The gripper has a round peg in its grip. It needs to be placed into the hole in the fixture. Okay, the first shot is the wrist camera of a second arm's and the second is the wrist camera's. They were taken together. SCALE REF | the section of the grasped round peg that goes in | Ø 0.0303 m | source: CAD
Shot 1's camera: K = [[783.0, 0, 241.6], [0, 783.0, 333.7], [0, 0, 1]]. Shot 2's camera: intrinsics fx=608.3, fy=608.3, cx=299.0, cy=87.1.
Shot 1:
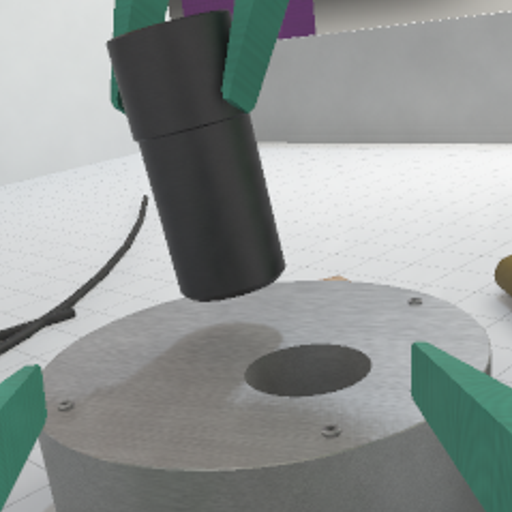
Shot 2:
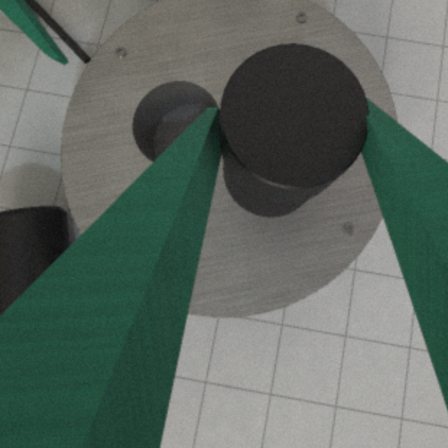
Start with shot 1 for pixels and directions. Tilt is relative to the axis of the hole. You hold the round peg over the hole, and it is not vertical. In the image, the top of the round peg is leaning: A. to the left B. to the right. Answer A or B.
A

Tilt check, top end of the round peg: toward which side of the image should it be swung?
Right

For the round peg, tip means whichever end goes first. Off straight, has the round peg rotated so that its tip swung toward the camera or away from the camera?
Toward the camera

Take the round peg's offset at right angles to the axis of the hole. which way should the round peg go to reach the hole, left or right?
right

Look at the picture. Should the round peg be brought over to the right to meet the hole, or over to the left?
right

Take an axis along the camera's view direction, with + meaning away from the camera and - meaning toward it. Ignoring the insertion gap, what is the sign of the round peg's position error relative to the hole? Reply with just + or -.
+

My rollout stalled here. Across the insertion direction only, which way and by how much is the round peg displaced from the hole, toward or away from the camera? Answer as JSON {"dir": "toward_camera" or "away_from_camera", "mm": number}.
{"dir": "away_from_camera", "mm": 34}
